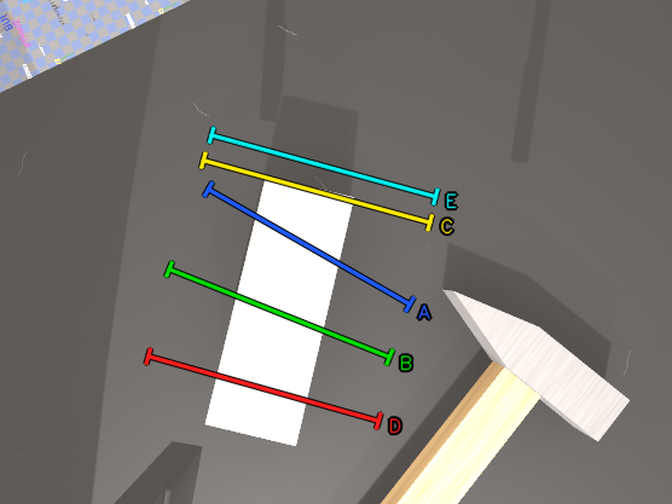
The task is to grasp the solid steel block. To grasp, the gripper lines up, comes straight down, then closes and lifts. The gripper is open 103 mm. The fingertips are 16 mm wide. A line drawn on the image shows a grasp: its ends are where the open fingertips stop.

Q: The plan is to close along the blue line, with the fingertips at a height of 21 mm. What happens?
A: It swings in the fingers, since they grip too far from its center of mass.
